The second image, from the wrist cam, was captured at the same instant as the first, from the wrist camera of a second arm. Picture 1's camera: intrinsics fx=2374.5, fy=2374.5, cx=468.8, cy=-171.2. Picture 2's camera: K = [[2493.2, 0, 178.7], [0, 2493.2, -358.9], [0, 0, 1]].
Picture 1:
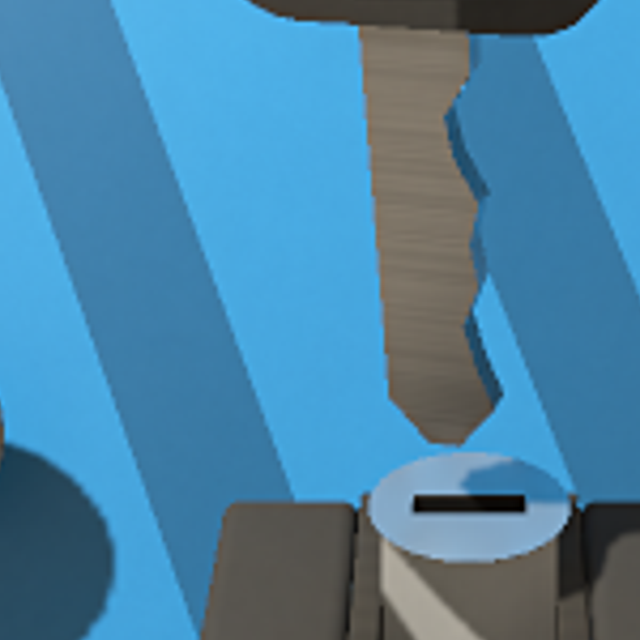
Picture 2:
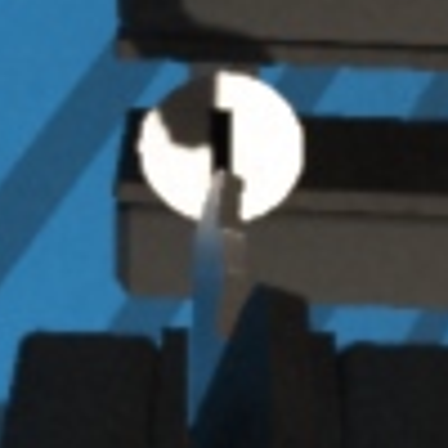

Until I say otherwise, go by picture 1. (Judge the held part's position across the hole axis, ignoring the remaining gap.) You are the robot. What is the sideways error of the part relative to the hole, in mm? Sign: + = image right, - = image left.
-1.3 mm
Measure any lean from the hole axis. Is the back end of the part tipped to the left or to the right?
left
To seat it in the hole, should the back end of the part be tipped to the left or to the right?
right
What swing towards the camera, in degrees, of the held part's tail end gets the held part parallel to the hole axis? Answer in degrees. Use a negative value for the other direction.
-2
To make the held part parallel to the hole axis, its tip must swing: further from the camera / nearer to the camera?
nearer
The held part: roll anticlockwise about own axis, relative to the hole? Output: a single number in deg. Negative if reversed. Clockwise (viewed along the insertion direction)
-19
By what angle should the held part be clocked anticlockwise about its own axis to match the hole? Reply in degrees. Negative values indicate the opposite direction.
19
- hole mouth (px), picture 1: (469, 505)
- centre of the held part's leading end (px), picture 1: (449, 436)
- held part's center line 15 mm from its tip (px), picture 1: (433, 226)
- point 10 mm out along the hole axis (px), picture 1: (469, 366)
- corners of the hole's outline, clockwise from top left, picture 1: (413, 496), (525, 496), (526, 514), (412, 514)
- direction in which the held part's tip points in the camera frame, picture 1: [0.06, 0.95, 0.30]
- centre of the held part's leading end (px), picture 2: (219, 190)
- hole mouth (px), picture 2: (221, 148)
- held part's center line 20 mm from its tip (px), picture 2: (221, 333)
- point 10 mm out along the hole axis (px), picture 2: (218, 205)
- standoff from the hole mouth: 5.0 mm
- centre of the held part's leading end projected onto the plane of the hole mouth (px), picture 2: (221, 162)
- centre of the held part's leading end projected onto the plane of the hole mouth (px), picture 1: (449, 505)
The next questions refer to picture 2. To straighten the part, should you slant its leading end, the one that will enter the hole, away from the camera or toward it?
away
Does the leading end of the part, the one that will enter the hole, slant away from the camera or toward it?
toward
